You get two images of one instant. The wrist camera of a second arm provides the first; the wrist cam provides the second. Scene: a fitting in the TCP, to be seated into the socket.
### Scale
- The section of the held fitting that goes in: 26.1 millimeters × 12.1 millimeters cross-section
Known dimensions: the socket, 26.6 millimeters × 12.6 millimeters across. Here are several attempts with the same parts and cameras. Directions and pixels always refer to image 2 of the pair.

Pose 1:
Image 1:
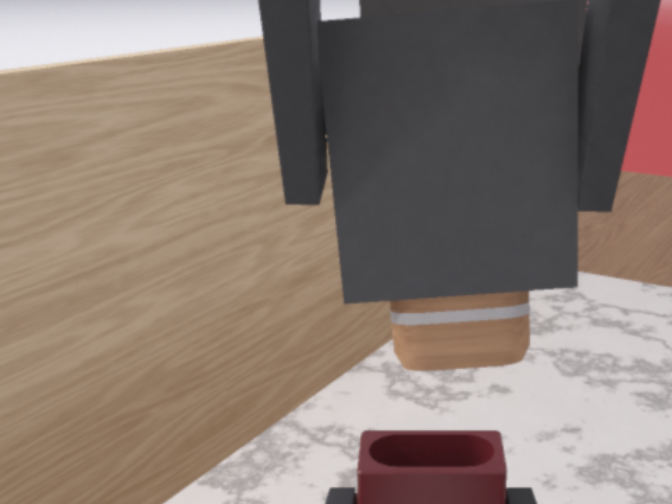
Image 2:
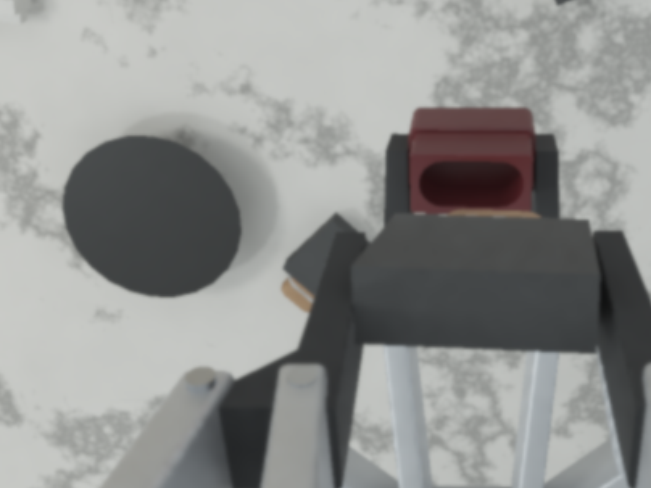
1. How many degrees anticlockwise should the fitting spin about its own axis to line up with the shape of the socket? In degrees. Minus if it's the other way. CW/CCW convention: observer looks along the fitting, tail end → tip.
0

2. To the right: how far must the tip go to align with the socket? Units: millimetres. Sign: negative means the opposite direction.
-5.7
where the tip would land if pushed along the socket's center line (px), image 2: (493, 195)
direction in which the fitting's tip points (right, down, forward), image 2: [0.09, -0.20, 0.98]

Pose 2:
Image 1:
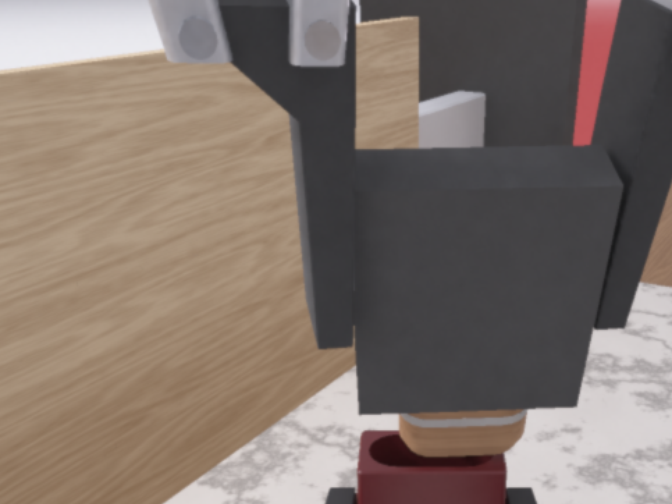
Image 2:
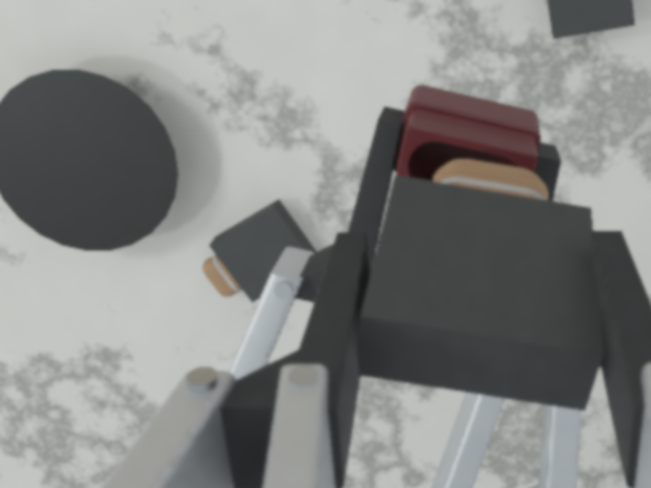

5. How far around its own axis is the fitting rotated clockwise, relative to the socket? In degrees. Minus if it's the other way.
-4

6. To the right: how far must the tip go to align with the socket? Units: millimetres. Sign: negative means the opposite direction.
-6.0
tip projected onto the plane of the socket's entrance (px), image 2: (490, 179)
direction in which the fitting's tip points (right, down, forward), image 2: [0.06, -0.57, 0.82]

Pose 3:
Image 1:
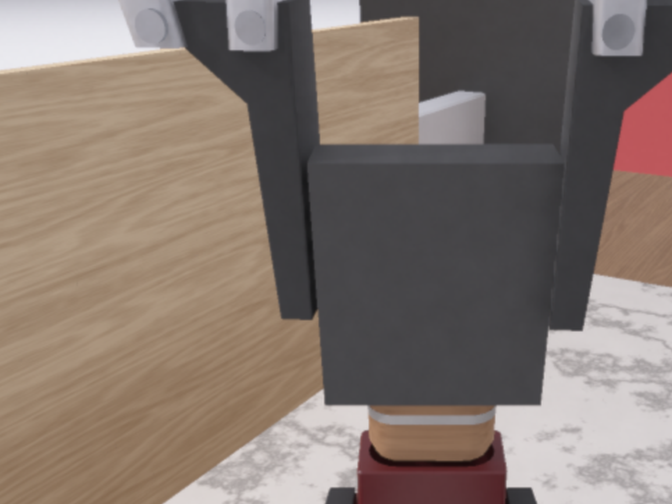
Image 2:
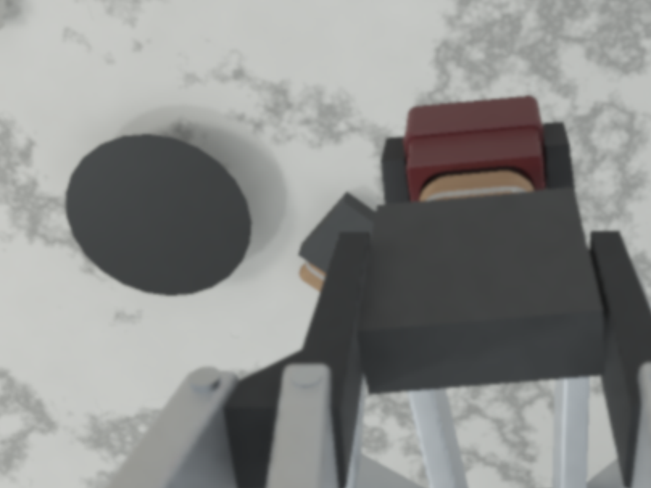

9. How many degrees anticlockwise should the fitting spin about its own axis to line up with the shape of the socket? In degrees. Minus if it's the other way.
0

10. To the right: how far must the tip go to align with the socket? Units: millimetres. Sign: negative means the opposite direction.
0.1
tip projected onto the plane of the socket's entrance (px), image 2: (477, 193)
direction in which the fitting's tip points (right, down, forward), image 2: [-0.01, -0.49, 0.87]
